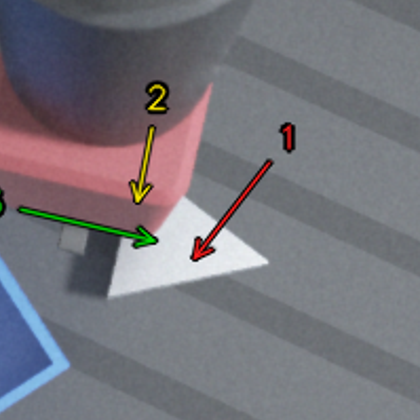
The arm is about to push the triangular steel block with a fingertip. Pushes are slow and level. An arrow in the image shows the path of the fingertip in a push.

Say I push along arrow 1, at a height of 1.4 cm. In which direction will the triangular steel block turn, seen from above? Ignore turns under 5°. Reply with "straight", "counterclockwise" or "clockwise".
clockwise
